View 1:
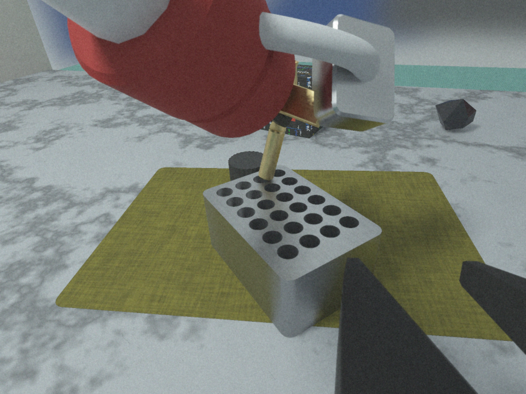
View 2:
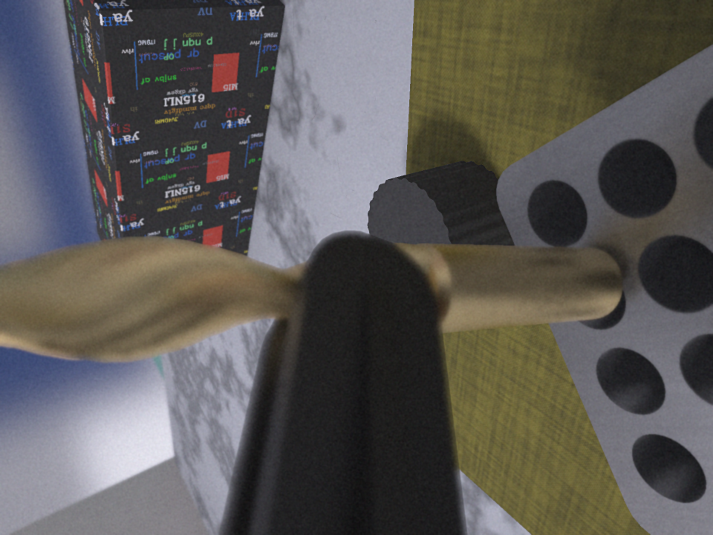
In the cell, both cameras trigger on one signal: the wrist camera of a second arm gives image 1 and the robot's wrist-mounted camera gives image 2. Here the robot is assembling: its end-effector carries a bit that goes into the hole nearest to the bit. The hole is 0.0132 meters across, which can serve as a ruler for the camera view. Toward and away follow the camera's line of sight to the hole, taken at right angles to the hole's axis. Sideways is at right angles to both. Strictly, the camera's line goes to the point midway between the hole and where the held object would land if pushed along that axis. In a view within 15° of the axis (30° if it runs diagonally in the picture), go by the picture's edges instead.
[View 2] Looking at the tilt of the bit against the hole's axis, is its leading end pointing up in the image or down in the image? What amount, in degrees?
Down, 15 deg
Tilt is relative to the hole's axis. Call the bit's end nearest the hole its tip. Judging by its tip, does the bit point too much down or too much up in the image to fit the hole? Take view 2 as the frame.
down
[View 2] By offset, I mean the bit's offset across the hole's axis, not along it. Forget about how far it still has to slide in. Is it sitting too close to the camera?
Yes
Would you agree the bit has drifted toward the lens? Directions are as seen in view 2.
Yes
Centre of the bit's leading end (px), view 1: x=265, y=177
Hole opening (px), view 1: x=261, y=179
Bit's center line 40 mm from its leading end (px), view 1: x=277, y=131
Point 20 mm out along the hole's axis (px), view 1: x=259, y=157
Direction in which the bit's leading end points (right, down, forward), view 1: [-0.22, 0.86, 0.46]
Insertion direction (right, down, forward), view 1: [0.05, 0.84, 0.55]
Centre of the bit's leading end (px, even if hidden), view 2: x=593, y=283
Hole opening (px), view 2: x=592, y=296
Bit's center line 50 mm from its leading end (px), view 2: x=362, y=290
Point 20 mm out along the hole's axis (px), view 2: x=523, y=332
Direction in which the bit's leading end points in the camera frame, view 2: [0.84, 0.00, 0.54]
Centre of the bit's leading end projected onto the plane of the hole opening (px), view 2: x=600, y=279
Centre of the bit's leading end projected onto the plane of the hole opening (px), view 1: x=265, y=179
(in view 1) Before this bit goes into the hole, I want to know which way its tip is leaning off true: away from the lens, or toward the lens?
Toward the lens
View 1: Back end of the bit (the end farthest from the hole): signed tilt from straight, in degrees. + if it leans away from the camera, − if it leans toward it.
5°
